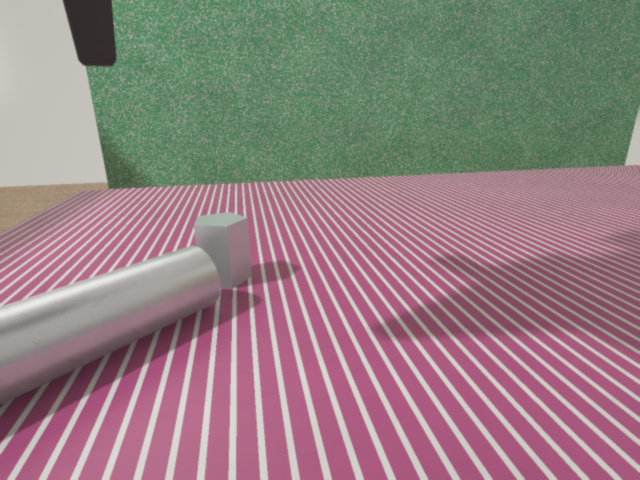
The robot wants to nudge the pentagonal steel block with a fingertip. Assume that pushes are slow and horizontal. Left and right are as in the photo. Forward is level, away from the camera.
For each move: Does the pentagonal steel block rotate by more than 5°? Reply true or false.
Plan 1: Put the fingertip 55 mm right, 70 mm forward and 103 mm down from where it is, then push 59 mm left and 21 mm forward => true
